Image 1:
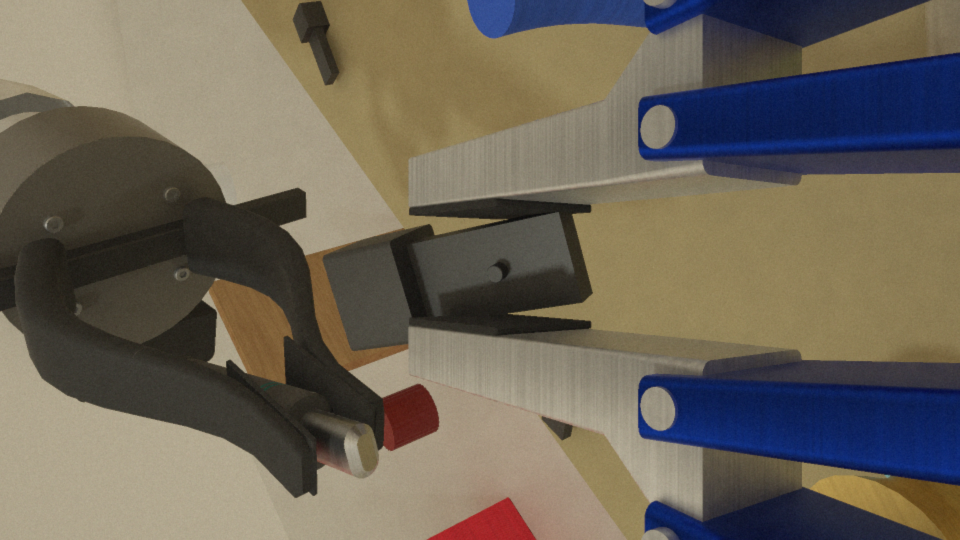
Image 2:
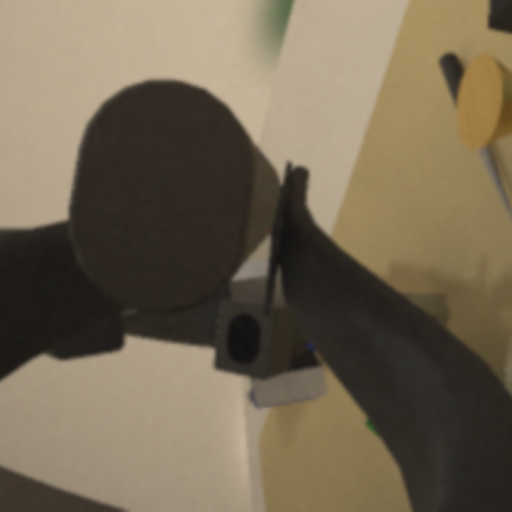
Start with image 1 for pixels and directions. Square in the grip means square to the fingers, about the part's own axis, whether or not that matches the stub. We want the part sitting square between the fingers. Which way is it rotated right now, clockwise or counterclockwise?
Right now it's rotated counterclockwise, by 16°.
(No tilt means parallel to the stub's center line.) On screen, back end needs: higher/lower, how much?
Lower, 15°
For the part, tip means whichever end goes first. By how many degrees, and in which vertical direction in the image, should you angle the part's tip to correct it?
15° up
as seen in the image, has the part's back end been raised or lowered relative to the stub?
it's been raised.
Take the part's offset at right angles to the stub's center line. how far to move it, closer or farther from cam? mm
farther, 18.1 mm
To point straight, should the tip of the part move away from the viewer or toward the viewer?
away
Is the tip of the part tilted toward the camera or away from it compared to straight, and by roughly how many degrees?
Toward the camera, 12°
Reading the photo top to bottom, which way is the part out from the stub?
Toward the top
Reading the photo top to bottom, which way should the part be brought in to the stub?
Toward the bottom
